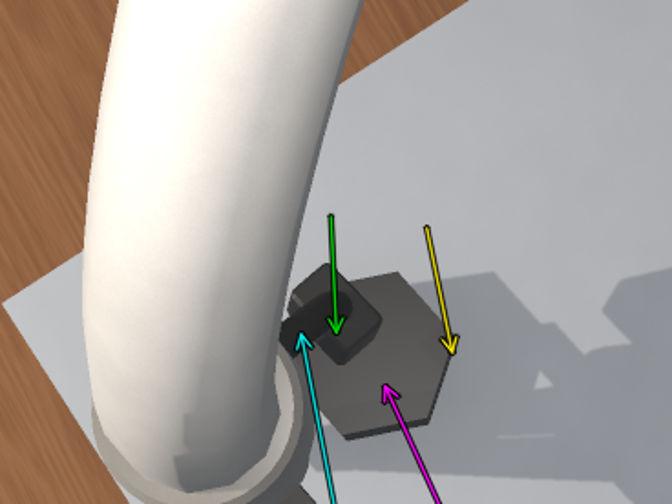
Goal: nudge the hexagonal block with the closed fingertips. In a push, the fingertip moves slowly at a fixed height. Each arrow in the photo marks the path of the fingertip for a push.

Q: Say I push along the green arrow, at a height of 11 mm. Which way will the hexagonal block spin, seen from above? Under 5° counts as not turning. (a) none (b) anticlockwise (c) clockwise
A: b
